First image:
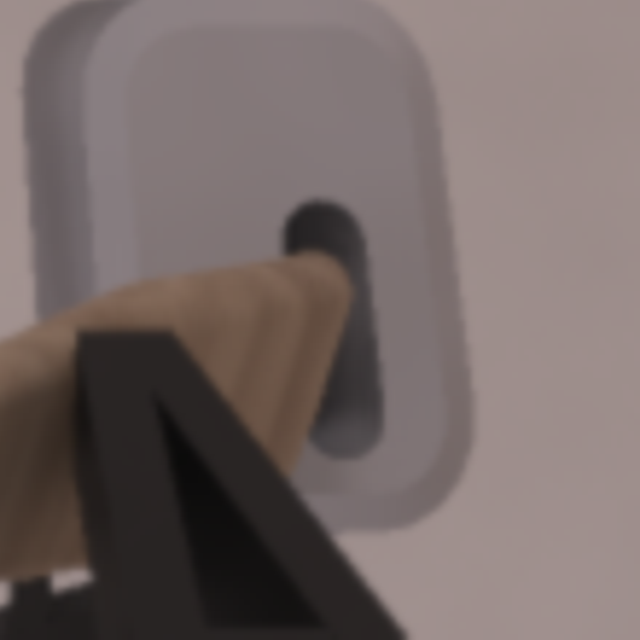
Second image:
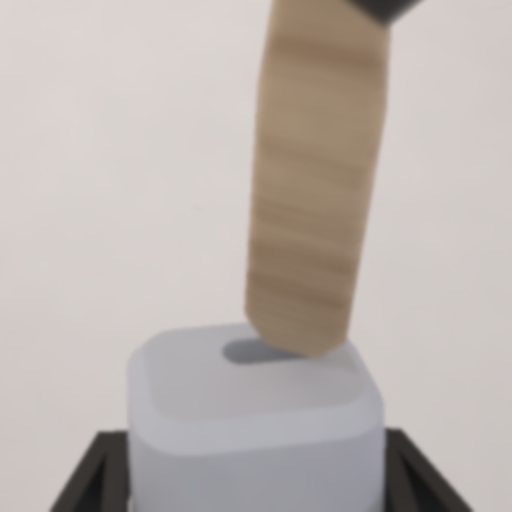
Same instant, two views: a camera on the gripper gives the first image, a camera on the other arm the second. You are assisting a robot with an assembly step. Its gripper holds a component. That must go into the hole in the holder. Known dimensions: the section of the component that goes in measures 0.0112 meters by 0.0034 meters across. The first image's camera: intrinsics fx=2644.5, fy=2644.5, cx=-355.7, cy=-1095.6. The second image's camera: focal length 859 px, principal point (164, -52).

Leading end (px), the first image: (310, 360)
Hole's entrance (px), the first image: (332, 327)
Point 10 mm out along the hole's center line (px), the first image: (374, 348)
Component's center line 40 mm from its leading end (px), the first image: (82, 431)
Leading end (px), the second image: (292, 343)
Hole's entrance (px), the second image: (276, 348)
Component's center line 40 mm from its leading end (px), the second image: (324, 65)
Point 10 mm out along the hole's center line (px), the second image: (276, 265)
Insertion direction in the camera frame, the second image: [0.03, 0.99, 0.16]
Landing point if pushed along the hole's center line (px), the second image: (292, 356)
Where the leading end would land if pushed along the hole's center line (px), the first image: (304, 357)

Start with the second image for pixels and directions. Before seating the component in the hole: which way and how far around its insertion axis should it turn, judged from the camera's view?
counterclockwise 26°

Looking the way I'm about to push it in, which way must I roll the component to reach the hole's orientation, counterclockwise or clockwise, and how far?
Counterclockwise, 26°.

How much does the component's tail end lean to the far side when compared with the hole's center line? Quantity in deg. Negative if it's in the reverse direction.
-24

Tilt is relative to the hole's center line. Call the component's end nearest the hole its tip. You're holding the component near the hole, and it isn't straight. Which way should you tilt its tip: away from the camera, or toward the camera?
toward

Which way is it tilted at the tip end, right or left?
left

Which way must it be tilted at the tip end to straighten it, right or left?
right

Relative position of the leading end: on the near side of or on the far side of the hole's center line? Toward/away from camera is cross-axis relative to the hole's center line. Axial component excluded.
Near side

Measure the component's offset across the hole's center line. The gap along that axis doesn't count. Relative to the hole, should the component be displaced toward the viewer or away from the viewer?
Away from the viewer
